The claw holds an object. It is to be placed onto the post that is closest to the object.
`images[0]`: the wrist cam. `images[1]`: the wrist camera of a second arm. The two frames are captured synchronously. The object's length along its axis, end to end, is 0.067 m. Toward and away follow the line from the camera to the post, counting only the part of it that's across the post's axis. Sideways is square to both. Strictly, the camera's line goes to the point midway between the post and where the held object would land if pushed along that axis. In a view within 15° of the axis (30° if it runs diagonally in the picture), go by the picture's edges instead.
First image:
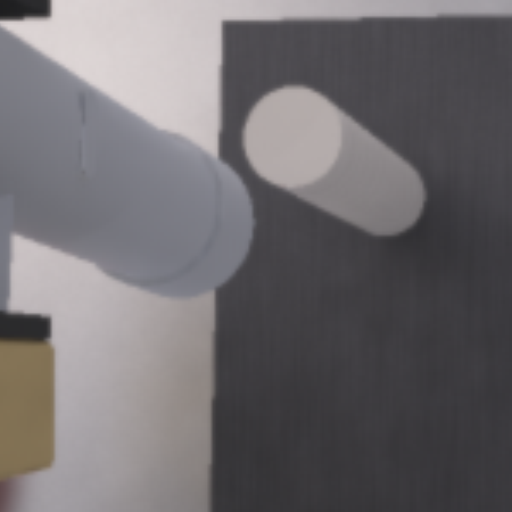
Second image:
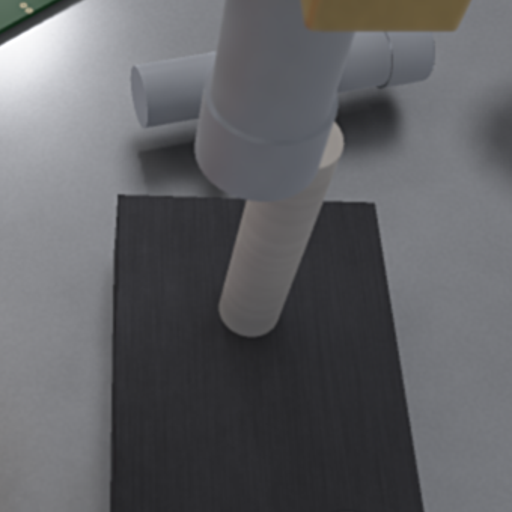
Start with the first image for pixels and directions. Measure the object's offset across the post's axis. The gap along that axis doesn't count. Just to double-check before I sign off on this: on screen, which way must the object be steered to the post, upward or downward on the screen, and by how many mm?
Upward, 13 mm

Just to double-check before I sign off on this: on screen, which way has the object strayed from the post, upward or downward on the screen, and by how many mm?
Downward, 13 mm

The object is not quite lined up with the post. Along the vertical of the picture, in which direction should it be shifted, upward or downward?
Upward

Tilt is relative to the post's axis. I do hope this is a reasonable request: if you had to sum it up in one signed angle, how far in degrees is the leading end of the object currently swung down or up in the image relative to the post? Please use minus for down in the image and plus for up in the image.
-3°

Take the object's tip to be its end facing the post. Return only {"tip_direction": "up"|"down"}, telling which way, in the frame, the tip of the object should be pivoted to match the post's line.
{"tip_direction": "up"}

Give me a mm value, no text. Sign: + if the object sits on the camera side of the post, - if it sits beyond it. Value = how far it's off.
-4

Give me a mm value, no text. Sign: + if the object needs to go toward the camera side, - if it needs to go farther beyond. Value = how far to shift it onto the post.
4
